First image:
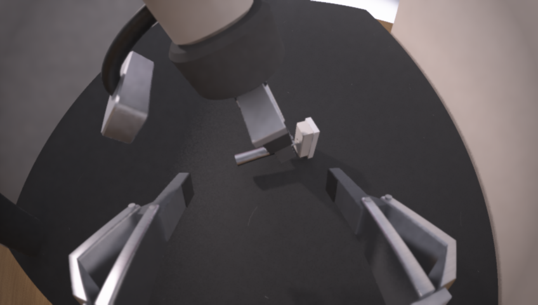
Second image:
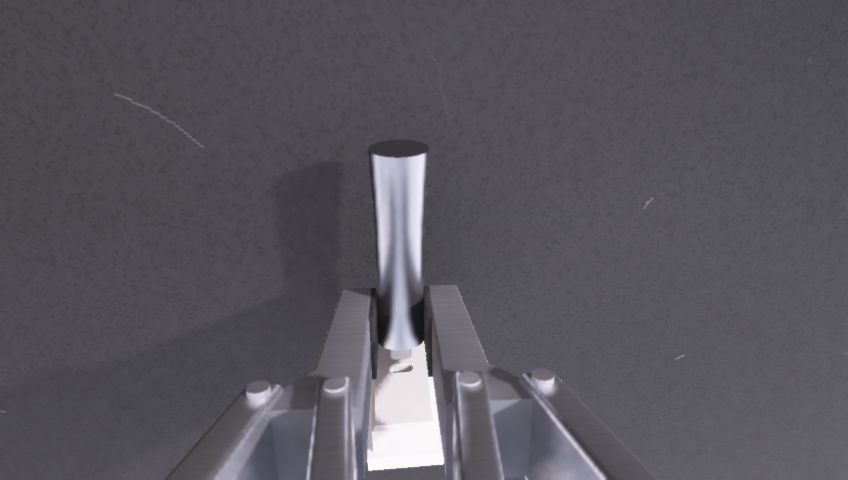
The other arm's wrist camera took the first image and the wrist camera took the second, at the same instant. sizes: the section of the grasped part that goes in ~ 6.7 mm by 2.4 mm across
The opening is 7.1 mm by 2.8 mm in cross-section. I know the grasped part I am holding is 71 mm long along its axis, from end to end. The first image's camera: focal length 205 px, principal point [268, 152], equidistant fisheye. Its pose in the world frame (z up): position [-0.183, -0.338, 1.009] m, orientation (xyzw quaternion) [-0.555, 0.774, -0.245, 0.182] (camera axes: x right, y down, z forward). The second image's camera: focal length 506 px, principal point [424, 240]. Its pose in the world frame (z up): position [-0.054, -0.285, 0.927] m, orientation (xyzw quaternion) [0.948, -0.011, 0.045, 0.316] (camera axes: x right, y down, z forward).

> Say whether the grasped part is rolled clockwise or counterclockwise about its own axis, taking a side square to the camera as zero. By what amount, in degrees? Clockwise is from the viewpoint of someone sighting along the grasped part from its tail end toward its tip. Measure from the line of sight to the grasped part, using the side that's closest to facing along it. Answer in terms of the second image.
3° counterclockwise

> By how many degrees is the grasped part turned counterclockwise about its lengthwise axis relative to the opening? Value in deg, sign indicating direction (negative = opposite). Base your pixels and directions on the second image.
1

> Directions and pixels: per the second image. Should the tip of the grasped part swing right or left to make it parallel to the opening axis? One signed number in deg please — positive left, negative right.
-1

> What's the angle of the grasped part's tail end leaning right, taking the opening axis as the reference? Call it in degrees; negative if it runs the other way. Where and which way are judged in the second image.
1

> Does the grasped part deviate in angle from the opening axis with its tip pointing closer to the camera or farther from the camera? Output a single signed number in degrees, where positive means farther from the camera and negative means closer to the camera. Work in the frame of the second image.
-4

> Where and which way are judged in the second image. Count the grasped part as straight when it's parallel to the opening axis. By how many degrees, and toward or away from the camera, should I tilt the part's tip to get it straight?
4 degrees, away from the camera.

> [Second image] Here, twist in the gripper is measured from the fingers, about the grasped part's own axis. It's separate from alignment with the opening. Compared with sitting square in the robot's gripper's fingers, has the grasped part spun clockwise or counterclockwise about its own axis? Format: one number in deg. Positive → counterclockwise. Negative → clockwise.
3
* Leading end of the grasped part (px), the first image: [294, 142]
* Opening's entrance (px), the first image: [297, 141]
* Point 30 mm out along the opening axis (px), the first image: [273, 147]
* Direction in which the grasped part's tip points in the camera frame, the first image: [0.95, -0.29, 0.11]
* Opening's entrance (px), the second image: [401, 368]
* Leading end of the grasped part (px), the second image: [401, 356]
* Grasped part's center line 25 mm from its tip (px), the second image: [400, 295]
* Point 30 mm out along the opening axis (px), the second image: [398, 300]
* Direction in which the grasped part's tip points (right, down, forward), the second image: [-0.02, 0.84, 0.54]
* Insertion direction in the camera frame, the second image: [-0.01, 0.80, 0.60]
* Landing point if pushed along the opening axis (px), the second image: [401, 365]
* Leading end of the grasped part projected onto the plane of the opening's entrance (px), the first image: [297, 141]
